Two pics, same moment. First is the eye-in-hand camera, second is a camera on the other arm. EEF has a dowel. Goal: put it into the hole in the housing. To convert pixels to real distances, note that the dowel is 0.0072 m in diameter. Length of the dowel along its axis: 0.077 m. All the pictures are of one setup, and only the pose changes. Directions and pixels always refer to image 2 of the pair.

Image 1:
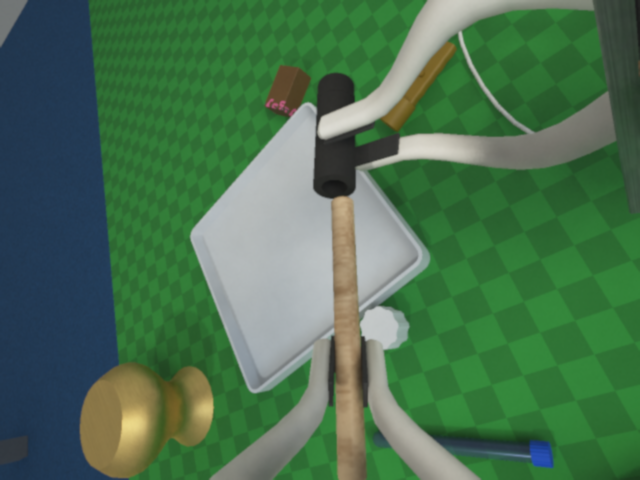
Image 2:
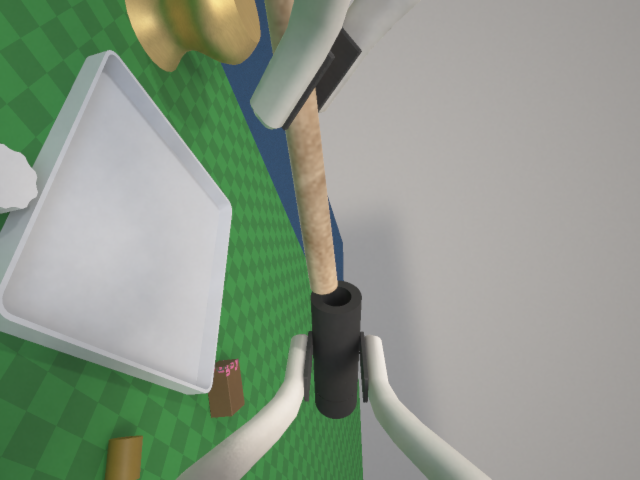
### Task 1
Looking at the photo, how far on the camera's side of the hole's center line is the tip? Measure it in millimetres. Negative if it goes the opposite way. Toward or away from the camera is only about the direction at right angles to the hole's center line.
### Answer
0.8

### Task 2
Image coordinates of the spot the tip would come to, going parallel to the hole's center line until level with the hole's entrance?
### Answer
[324, 298]

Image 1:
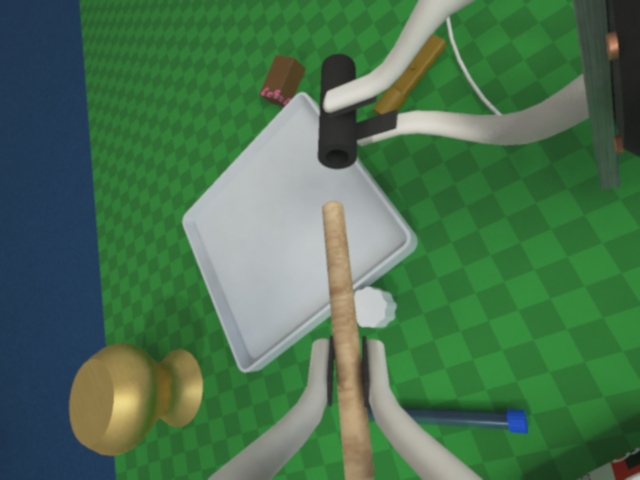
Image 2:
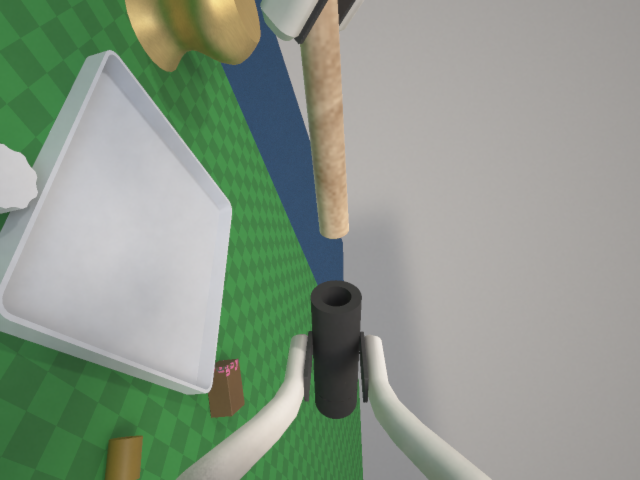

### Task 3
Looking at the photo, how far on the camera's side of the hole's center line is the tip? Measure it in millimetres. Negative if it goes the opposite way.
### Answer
-1.9

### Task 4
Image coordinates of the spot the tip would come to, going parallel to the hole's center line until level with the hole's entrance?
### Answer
[334, 291]

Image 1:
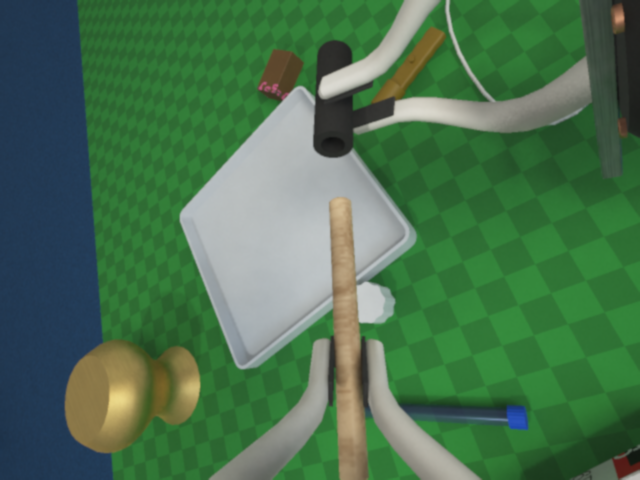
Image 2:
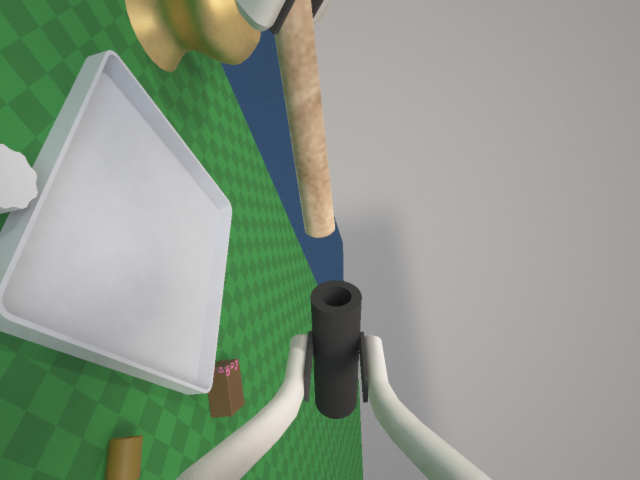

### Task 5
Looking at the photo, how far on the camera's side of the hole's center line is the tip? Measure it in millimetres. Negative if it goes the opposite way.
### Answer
0.4

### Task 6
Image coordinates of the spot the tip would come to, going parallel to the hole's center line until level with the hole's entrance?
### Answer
[321, 297]

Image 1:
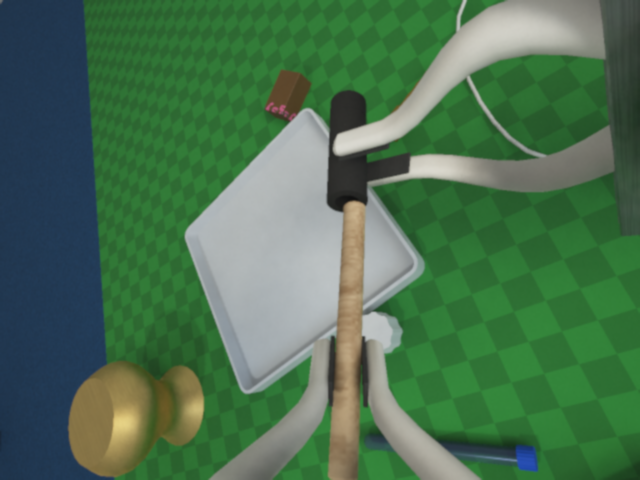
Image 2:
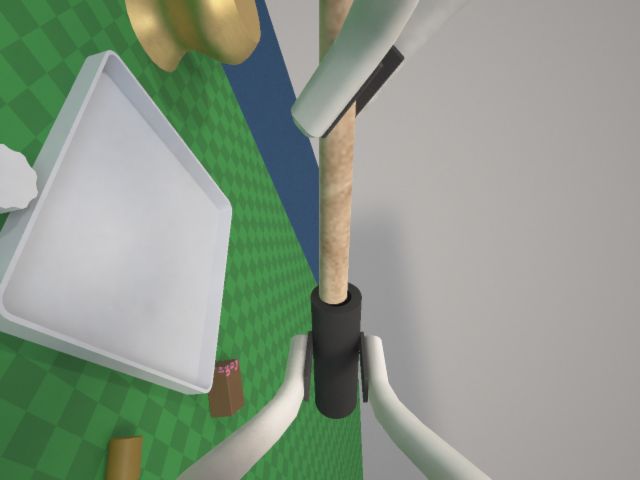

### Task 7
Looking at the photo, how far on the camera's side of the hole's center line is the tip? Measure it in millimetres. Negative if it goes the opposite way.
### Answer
2.5

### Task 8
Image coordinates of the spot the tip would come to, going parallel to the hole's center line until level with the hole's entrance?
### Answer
[333, 302]

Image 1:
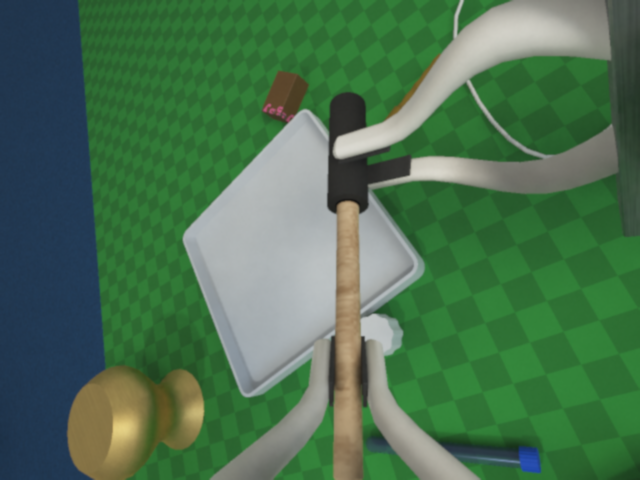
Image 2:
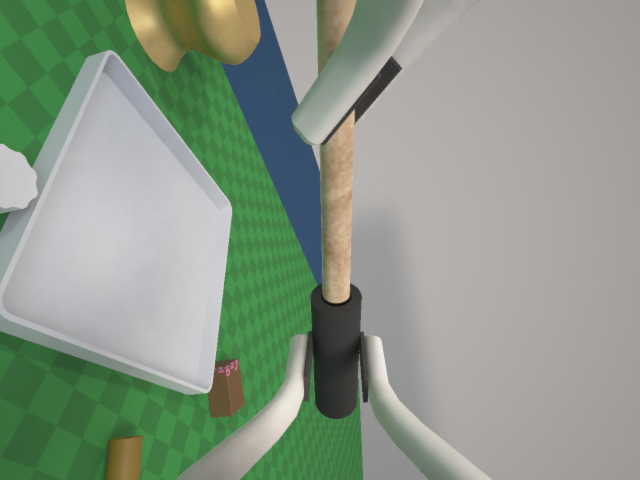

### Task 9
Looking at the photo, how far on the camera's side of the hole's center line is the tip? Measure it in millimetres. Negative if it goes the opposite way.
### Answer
0.0

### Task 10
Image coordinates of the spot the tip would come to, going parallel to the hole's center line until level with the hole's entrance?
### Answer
[336, 296]

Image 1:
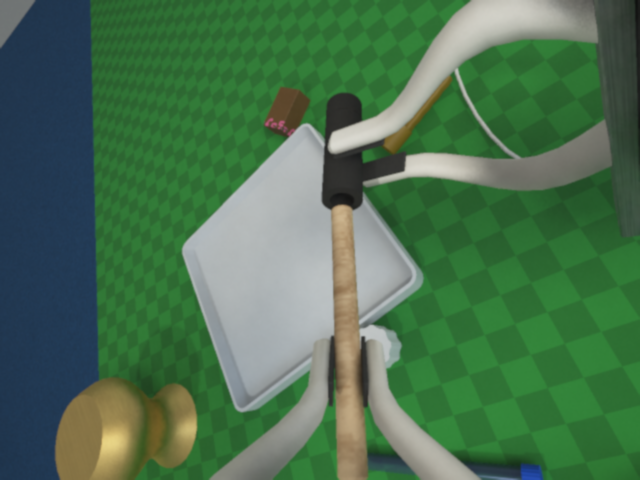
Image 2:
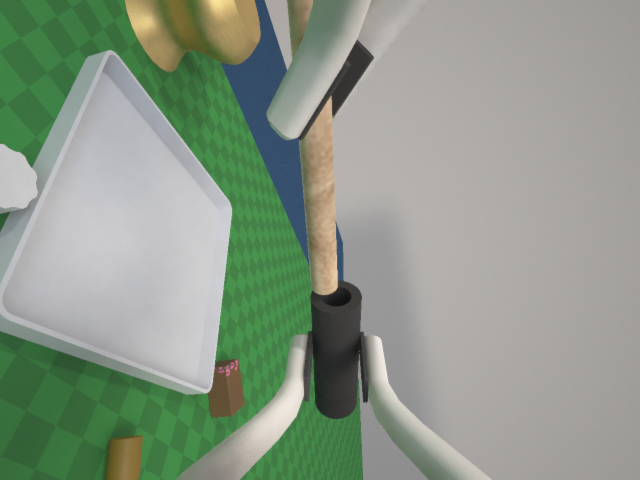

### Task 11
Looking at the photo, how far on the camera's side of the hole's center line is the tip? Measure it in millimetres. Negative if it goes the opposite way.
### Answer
-2.3

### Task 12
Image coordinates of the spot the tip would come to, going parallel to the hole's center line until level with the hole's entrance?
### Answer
[324, 290]
